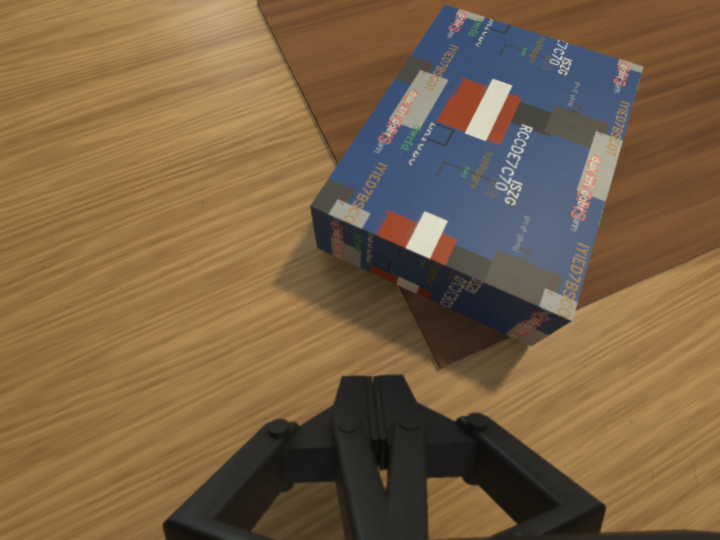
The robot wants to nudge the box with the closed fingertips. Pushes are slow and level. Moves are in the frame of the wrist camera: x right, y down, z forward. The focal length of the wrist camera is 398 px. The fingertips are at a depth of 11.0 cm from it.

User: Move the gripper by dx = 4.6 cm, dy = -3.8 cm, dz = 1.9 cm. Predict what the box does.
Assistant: It slides, and turns counterclockwise by about 15° (seen from above).
